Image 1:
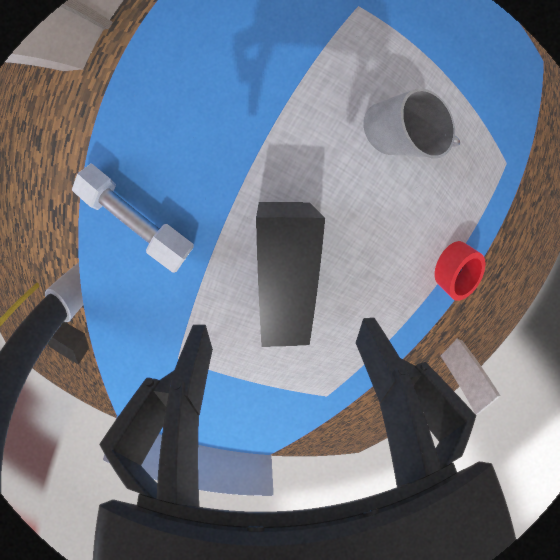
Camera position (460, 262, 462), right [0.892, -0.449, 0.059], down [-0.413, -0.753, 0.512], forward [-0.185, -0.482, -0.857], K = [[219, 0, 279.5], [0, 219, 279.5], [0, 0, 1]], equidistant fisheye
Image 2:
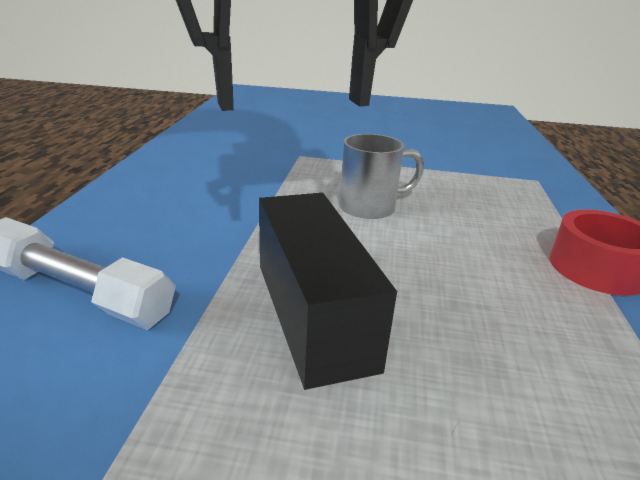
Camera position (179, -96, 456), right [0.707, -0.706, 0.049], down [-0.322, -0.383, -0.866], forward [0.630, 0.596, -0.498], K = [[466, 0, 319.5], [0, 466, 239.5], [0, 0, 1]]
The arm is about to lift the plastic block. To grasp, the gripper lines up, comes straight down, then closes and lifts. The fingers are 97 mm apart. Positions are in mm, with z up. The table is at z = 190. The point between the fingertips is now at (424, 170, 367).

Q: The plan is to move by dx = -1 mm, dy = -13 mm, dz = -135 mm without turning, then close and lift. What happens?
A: It's held firmly, and lifts cleanly.

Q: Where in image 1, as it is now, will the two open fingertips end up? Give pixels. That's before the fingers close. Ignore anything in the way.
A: (239, 260) and (321, 259)
